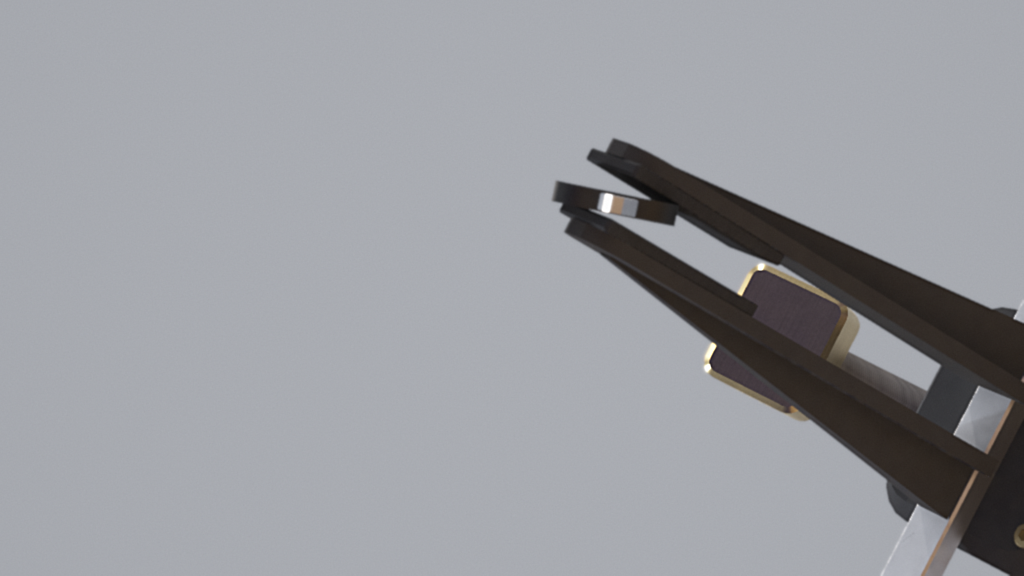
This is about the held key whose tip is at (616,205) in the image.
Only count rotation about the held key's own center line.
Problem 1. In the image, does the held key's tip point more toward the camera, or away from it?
Toward

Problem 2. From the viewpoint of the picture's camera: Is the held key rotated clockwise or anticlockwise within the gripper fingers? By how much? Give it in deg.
16° anticlockwise

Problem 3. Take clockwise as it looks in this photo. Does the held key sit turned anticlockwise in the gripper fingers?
Yes
